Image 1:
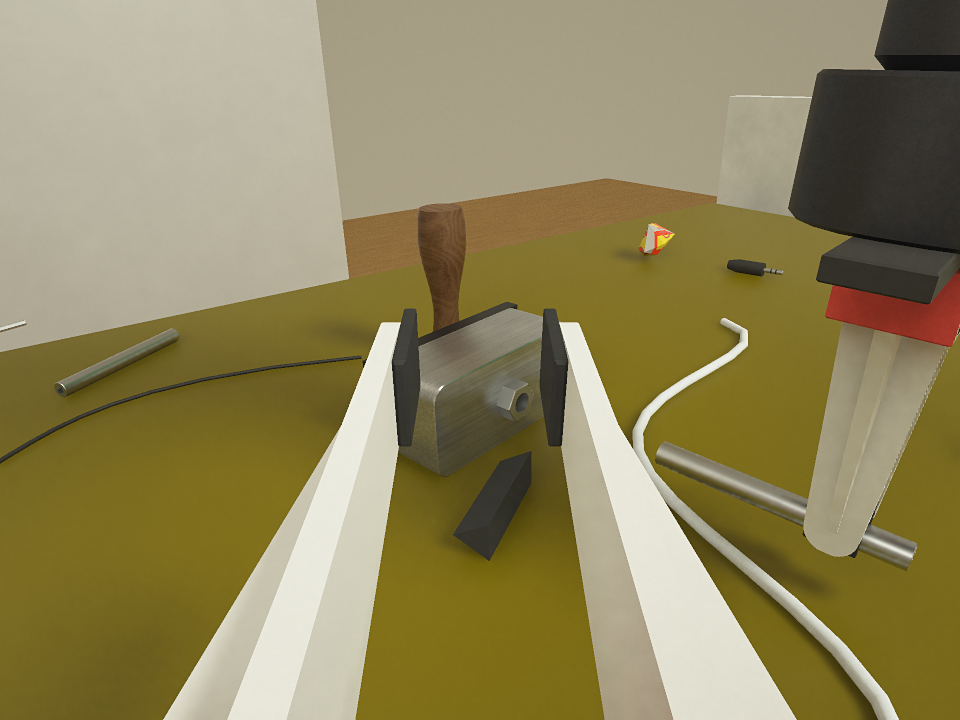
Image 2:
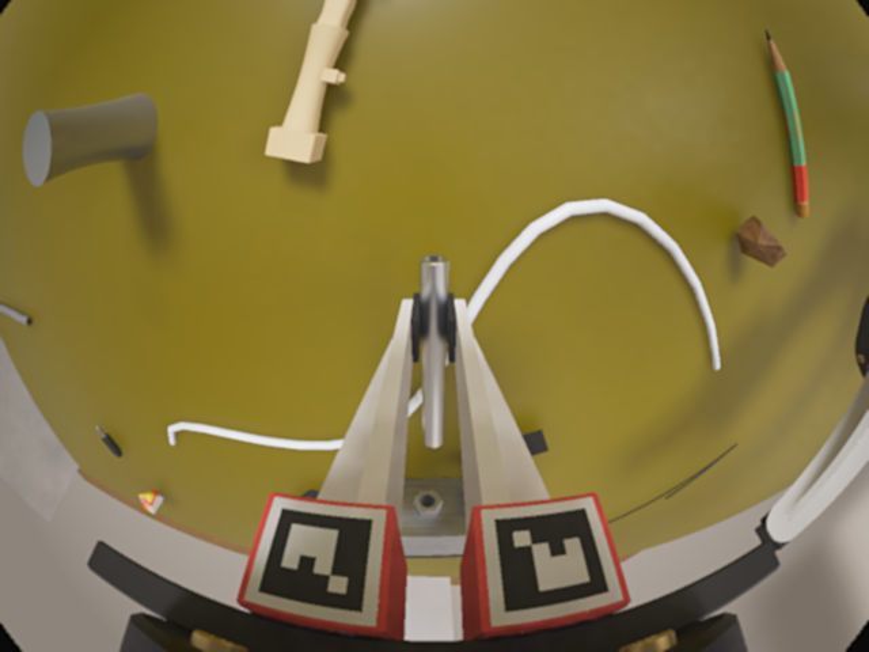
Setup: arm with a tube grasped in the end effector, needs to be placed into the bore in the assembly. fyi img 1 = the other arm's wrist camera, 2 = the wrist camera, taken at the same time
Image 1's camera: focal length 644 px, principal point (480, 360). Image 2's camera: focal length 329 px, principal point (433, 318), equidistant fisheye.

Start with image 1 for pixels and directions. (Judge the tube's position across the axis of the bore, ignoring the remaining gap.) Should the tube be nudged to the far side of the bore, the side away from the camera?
Yes
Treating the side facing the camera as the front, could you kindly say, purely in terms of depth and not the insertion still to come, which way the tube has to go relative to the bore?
Toward the back
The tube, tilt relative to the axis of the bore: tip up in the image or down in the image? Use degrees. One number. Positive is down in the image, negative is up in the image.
-1
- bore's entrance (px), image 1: (522, 402)
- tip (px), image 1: (661, 452)
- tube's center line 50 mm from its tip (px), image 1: (807, 514)
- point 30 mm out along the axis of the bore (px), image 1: (580, 425)
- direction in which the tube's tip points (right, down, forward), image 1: [-0.74, -0.29, 0.61]
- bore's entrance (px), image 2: (427, 501)
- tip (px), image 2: (433, 439)
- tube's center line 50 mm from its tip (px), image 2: (433, 341)
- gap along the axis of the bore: 67 mm
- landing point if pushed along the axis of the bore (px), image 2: (432, 506)
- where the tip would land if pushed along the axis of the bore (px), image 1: (517, 396)
